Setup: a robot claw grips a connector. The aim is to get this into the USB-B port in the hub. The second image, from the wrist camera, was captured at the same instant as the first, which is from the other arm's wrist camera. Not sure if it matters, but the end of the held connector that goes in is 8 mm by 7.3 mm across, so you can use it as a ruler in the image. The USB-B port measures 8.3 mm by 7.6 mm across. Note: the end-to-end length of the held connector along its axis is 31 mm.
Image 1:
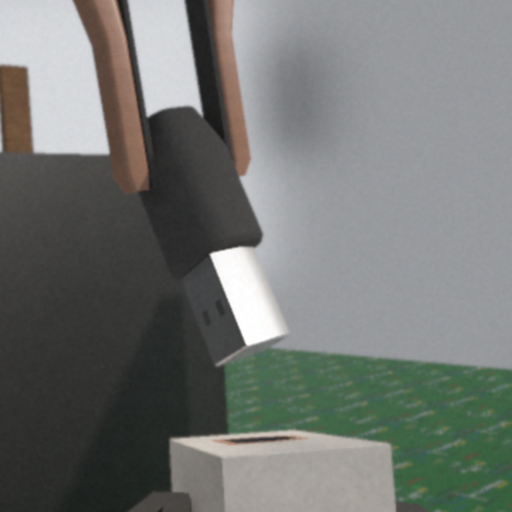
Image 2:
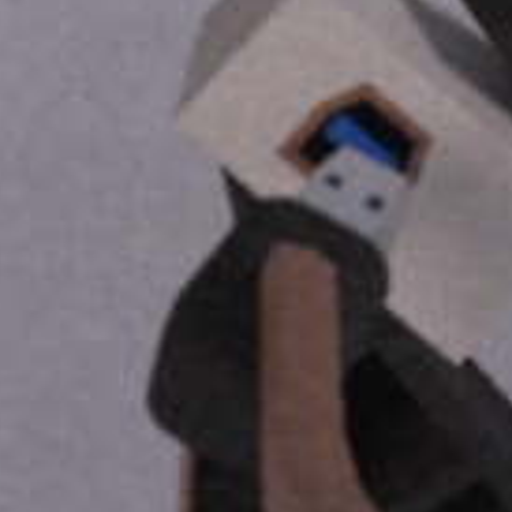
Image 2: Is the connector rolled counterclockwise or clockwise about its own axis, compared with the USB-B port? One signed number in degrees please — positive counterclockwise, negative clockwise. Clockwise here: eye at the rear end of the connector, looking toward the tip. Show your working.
Across its tip, its midline runs from (316, 173) to (406, 221)
Matched to the USB-B port, that would run from (324, 161) to (398, 233)
So it's rolled about 19° counterclockwise
Answer: 19

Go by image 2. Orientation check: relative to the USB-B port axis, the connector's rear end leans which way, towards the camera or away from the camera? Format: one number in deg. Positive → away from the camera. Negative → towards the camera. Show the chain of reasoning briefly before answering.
Tip at (361, 197)
30 mm back along its center line: (218, 397)
If it were straight, that would be at (359, 365)
The difference has a component of 47.0 px away from the camera
At about 14.41 px/mm, that's 47.0 / 14.41 = 3.3 mm
Its rear end leans asin(3.3 / 30) = 6° that way, so its tip points towards the camera
Answer: 6
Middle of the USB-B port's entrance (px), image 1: (260, 439)
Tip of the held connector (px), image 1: (255, 349)
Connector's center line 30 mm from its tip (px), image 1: (166, 132)
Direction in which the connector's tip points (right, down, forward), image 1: [0.37, 0.91, -0.22]
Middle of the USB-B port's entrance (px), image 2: (360, 151)
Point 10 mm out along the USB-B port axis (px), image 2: (360, 194)
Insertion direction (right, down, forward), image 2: [0.06, -0.18, 0.98]
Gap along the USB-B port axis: 10.6 mm
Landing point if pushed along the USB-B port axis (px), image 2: (361, 151)
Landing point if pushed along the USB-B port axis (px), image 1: (261, 439)

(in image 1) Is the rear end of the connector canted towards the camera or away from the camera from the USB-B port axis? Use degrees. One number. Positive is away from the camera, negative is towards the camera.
5

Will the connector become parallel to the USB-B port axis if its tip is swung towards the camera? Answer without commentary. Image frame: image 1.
No

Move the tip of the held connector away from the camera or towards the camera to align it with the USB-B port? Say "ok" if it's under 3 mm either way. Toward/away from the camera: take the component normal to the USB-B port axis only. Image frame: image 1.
ok
